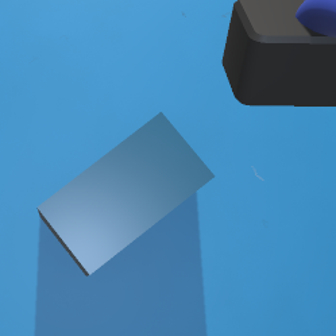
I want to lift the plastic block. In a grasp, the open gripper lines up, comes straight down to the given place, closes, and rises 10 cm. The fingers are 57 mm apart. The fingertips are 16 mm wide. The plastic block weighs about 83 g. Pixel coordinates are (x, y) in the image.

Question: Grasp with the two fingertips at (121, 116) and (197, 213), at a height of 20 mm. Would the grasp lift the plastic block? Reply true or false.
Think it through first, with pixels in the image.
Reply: Way in: clear.
The fingers overlap it by 16 mm from their tips.
Width at the pads: 36 mm
Once gripped, the pads press on it head-on.
Weight: about 83 g
Center of mass: (121, 197), 23 mm horizontally from the middle of where it's gripped
The pads can hold that.
Answer: true
